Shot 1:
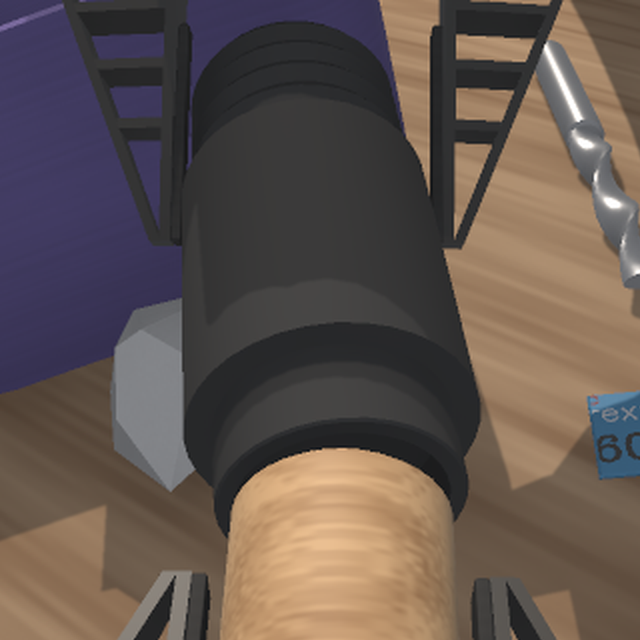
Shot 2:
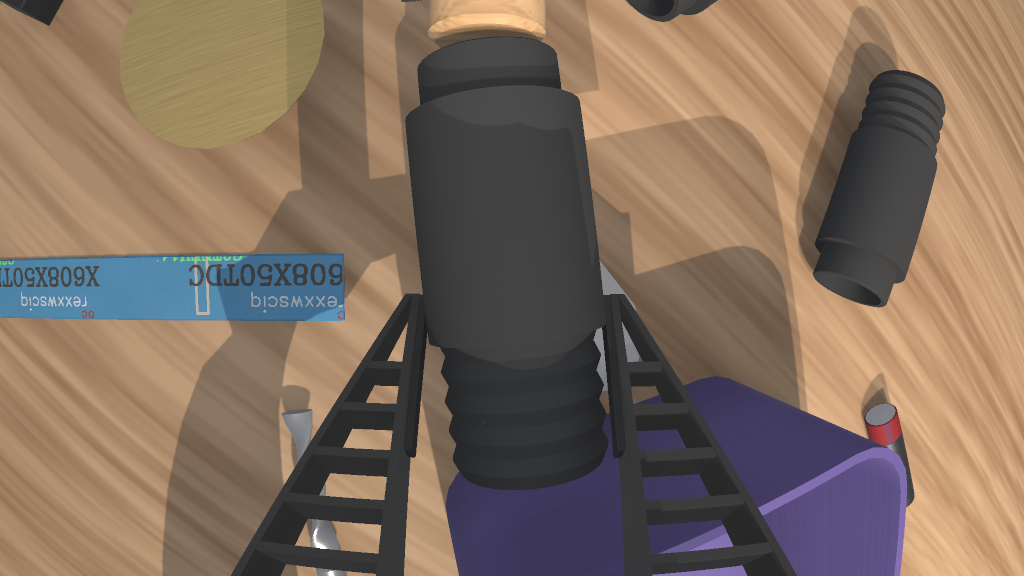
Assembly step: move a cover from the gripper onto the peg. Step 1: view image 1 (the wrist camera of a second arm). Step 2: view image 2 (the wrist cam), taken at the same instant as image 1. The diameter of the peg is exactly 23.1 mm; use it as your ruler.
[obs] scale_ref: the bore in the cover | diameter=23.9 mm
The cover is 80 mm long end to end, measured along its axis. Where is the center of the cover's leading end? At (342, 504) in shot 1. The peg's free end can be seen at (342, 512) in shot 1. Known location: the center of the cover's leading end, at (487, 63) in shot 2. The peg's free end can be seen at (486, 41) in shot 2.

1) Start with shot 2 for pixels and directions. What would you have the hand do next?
Tilt the cover's rear end 6.3 degrees left and 3.0 degrees to the far side, pivoting on its leading end. Shift the cover 3 mm to the near side. Then guide it straight on.
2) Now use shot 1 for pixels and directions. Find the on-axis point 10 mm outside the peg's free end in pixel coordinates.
(343, 442)
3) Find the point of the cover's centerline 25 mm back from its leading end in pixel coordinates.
(322, 342)
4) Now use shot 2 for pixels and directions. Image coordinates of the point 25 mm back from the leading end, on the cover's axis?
(500, 184)
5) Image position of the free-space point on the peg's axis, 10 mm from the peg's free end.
(486, 89)
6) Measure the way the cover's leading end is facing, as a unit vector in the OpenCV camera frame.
[-0.11, -0.99, -0.05]
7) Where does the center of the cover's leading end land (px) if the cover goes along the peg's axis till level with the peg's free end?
(487, 46)
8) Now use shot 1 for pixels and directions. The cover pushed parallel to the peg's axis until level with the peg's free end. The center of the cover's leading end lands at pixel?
(341, 530)
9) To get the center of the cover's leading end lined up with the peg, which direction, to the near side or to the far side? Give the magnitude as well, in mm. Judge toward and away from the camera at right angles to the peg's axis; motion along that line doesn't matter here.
3 mm to the near side
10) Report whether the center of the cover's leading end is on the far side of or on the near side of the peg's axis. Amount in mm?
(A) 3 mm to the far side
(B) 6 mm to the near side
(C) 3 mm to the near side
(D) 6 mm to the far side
A
